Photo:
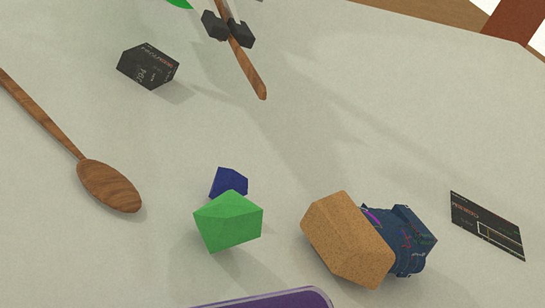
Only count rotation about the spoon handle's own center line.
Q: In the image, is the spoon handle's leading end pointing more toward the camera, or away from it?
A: Toward
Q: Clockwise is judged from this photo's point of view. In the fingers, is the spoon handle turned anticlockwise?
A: Yes
